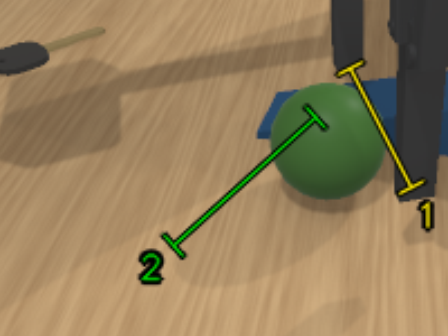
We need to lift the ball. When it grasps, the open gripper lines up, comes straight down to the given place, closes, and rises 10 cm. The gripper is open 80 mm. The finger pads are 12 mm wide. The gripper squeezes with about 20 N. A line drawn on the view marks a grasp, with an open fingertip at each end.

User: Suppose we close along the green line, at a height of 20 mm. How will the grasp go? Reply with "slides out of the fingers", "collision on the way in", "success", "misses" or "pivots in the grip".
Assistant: collision on the way in
